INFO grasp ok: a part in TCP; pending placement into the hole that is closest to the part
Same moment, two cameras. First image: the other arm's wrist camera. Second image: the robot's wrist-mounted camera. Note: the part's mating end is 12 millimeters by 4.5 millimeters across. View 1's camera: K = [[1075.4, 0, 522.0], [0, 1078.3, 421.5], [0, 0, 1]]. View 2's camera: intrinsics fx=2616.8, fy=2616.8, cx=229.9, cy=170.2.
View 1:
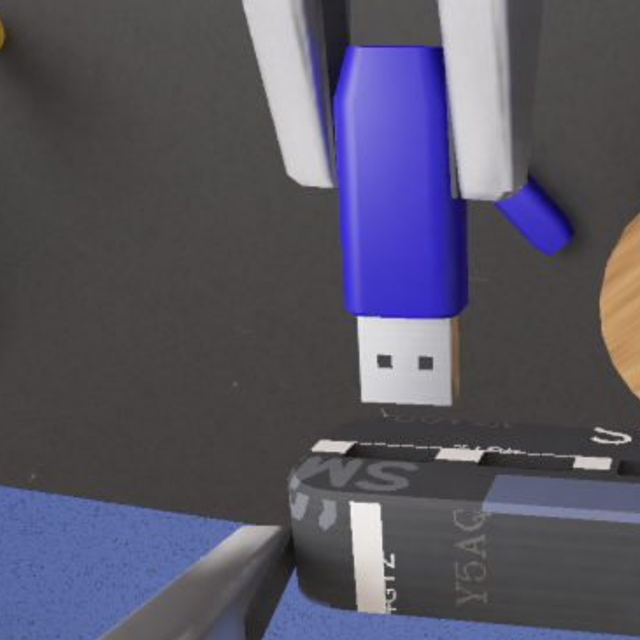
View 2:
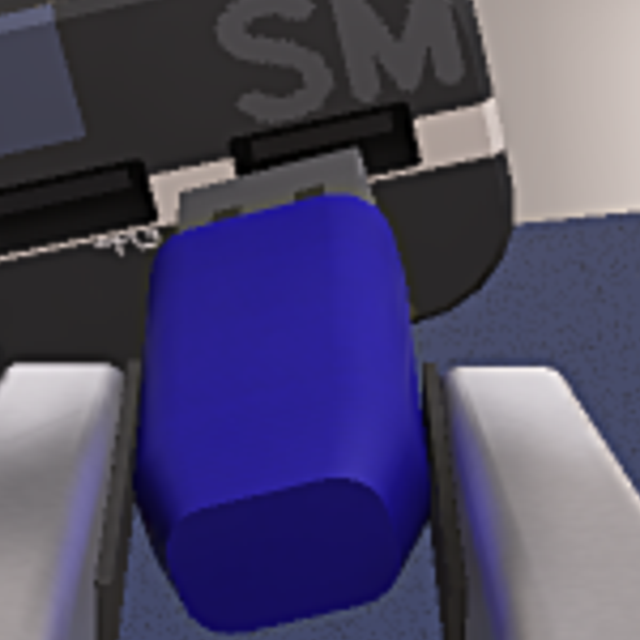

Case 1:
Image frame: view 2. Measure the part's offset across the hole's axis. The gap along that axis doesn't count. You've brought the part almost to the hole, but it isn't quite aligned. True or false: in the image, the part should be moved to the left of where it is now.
False

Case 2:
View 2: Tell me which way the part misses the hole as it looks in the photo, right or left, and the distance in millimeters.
Left, 3.3 millimeters

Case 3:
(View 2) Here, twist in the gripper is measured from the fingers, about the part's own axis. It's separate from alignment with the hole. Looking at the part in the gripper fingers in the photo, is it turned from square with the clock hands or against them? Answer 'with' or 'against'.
against

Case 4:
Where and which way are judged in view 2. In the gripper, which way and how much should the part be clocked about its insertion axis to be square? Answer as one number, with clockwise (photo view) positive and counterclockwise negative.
16°

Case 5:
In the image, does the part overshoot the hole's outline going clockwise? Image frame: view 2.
No.

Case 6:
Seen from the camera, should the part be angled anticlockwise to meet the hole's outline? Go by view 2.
No
